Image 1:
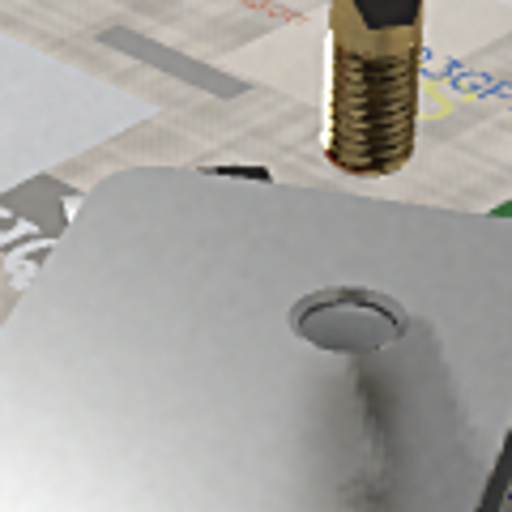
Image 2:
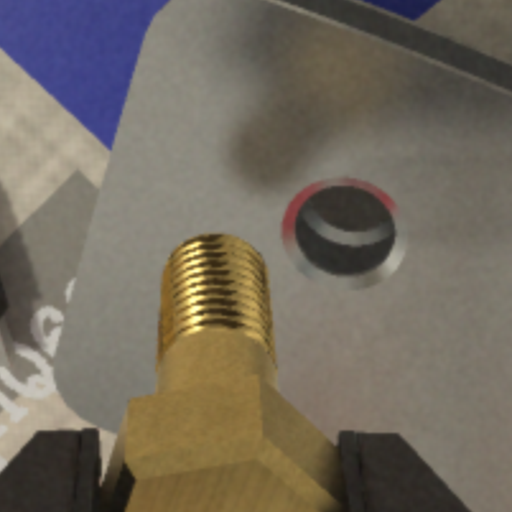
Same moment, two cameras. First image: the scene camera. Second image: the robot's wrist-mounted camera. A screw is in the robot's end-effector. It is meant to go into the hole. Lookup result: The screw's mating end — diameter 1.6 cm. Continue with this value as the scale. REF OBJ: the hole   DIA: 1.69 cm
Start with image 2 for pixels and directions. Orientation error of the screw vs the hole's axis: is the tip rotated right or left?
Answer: Left
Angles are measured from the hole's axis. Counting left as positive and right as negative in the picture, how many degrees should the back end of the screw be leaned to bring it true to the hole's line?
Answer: 11°
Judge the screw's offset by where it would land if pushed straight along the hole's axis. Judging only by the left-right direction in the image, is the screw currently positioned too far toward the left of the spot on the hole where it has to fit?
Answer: Yes
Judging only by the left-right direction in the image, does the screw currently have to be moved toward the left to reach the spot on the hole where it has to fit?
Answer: No
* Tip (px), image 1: (368, 148)
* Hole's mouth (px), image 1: (348, 319)
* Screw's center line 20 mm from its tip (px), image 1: (373, 57)
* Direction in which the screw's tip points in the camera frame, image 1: [0.09, 0.62, 0.78]
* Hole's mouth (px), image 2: (344, 235)
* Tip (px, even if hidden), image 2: (214, 277)
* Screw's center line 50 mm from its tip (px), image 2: (218, 499)
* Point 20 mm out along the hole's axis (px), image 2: (332, 293)
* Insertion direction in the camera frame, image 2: [0.22, -0.60, 0.77]
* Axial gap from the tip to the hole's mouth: 24 mm
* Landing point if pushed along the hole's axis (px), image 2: (241, 210)
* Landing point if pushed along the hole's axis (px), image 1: (360, 266)
